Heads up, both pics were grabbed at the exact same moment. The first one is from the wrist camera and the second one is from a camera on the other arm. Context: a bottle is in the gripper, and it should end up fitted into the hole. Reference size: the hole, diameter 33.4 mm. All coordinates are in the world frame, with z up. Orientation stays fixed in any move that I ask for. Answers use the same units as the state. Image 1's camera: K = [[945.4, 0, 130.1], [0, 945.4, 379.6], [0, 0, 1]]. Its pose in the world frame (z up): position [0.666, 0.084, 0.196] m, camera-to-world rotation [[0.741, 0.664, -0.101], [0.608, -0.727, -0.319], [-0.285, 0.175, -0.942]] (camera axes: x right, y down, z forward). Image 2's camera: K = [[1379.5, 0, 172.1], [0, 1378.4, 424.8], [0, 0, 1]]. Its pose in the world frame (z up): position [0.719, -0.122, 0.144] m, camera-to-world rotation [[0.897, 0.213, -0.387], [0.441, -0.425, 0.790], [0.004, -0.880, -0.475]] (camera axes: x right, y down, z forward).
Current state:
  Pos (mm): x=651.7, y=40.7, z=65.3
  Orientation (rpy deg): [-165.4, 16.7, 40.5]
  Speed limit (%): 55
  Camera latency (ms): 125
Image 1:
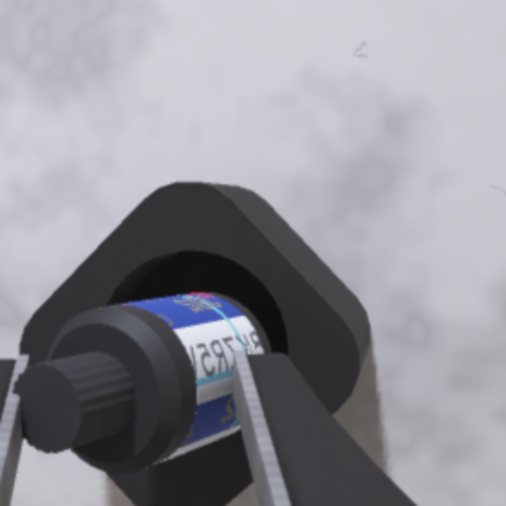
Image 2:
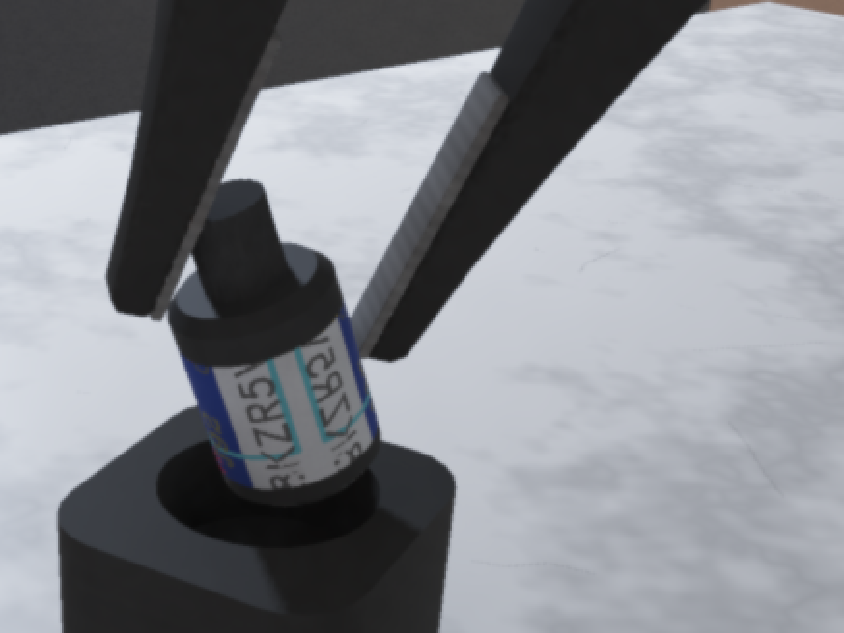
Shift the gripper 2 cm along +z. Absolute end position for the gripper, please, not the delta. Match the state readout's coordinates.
x=651.7, y=40.7, z=85.3

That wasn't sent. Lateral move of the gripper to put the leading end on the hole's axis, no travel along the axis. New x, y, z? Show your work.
Now at x=651.7, y=40.7, z=65.3
Move by x=-5.0, y=-1.9, z=0.0
x: 651.7 - 5.0 = 646.7
y: 40.7 - 1.9 = 38.8
z: 65.3 + 0.0 = 65.3
Answer: x=646.7, y=38.8, z=65.3
